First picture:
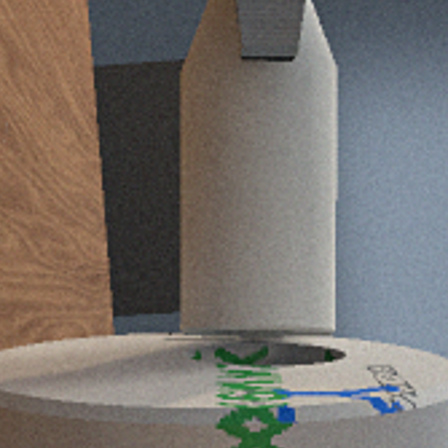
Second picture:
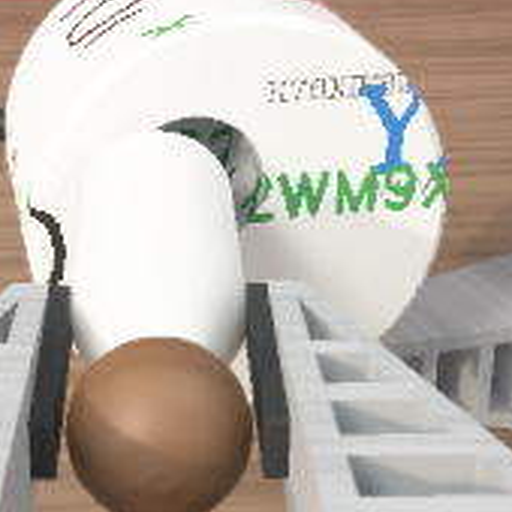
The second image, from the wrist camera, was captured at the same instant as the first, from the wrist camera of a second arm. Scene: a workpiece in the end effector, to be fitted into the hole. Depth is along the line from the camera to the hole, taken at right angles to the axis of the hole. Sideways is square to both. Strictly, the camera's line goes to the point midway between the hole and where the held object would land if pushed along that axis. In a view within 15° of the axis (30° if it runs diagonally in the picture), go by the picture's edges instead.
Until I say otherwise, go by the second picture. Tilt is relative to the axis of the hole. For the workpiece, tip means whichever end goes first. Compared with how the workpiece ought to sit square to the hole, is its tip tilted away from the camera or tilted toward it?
Away from the camera
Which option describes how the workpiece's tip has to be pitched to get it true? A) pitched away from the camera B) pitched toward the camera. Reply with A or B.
B
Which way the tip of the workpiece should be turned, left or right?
It should be turned to the left.
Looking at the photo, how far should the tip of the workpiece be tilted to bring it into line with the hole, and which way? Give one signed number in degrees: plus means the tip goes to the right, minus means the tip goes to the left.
-9°
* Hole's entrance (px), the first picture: [264, 353]
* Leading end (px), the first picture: [257, 333]
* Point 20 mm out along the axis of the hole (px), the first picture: [266, 195]
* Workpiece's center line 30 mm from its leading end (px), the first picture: [258, 106]
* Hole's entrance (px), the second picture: [192, 186]
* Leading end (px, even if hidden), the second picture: [157, 199]
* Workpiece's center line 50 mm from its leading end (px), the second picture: [159, 391]
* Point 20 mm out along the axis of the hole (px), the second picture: [224, 247]
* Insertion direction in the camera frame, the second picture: [-0.18, -0.38, 0.91]
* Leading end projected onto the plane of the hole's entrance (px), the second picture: [154, 194]
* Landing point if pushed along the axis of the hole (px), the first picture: [257, 347]
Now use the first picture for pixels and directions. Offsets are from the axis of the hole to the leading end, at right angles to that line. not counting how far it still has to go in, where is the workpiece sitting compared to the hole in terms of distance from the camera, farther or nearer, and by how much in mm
farther, 5.3 mm
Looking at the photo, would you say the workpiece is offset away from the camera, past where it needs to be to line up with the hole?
Yes
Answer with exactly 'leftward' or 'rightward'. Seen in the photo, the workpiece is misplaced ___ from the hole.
leftward
